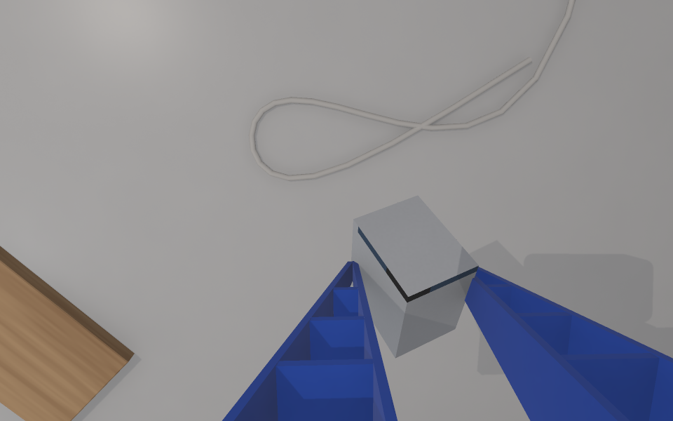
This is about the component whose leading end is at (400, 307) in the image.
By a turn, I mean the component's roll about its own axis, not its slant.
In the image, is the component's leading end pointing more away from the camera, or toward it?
away

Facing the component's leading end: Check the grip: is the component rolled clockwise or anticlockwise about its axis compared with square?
clockwise

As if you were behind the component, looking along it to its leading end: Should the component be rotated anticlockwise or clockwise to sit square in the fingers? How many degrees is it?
25 degrees clockwise
